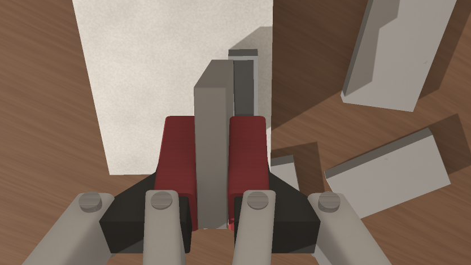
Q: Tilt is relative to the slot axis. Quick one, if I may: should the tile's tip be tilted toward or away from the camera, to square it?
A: Toward
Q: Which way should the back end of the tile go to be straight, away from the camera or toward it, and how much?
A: Away from the camera, 15.8 degrees.
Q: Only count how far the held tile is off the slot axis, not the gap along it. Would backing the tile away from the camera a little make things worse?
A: No
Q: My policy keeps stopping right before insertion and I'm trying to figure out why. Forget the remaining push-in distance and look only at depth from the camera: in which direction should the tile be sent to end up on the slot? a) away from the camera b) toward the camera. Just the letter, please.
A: a
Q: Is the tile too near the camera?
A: Yes
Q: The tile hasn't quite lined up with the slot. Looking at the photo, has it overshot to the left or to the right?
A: It has overshot to the left.
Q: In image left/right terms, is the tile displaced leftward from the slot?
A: Yes
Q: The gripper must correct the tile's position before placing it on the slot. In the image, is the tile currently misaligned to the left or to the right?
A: To the left
